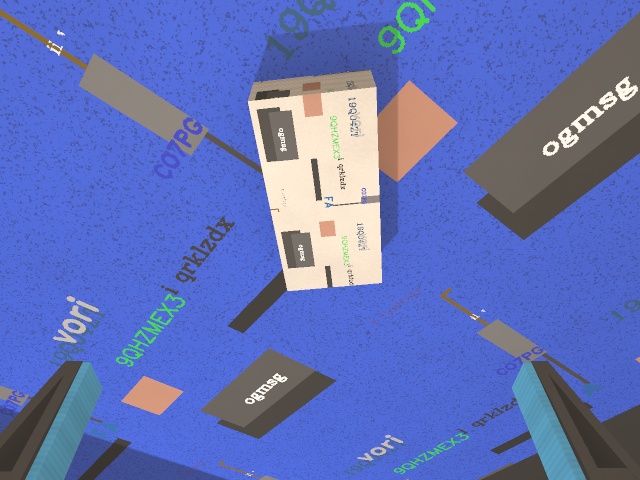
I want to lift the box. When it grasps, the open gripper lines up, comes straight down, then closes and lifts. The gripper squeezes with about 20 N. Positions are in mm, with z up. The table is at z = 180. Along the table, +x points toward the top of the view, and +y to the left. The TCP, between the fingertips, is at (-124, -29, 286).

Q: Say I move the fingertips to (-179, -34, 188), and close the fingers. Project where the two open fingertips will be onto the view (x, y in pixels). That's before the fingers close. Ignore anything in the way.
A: (214, 274) and (426, 275)

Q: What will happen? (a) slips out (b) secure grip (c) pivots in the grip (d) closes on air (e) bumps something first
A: a

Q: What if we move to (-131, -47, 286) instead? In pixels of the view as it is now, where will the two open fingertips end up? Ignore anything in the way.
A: (172, 390) and (574, 389)

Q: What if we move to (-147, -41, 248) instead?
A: (193, 322) and (494, 322)

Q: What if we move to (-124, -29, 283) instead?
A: (101, 365) and (513, 365)
